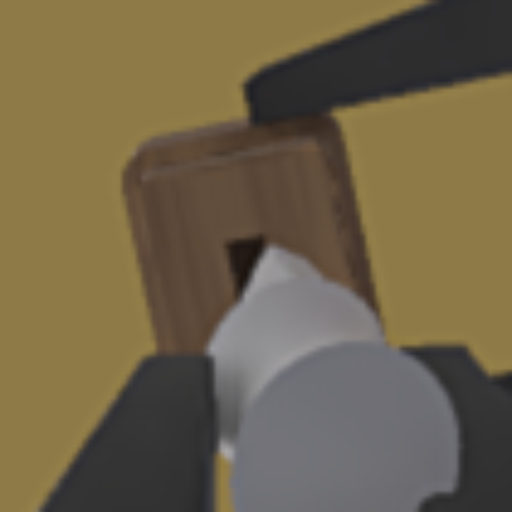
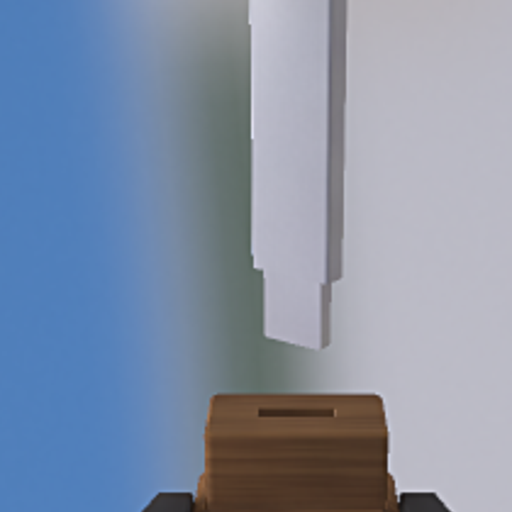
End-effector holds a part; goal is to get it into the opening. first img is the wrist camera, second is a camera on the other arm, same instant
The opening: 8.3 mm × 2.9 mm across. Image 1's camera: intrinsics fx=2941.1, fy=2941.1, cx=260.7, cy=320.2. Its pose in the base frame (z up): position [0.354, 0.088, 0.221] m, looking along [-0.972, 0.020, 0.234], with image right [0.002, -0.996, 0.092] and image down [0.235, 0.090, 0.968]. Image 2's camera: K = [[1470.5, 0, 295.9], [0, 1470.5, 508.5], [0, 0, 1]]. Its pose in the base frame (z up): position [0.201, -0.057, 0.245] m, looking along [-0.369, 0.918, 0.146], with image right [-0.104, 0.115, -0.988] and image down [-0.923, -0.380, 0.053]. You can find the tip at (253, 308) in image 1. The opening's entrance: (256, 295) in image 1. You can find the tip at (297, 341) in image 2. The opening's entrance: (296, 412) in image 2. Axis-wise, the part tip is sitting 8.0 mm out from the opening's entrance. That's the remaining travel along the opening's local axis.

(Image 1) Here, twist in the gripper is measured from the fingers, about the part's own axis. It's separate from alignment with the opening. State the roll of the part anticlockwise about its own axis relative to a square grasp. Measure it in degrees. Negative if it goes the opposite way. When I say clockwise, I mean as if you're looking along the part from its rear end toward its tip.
-26
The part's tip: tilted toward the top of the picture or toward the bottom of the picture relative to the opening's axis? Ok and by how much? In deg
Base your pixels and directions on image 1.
Down, 1°
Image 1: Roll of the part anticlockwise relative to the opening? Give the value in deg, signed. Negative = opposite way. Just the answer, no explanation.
-36
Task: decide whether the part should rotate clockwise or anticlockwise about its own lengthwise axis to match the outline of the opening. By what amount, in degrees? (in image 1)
Anticlockwise, 36°
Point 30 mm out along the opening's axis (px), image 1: (251, 356)
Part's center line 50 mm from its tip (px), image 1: (315, 415)
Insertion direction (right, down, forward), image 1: [0.01, -0.13, 0.99]
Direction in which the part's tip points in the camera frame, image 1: [-0.07, -0.11, 0.99]
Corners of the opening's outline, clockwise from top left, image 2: (258, 408), (334, 408), (335, 417), (257, 417)
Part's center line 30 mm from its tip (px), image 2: (298, 47)
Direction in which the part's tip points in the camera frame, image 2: [0.00, 0.89, 0.45]
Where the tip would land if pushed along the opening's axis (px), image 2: (297, 412)
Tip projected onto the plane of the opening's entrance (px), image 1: (254, 294)
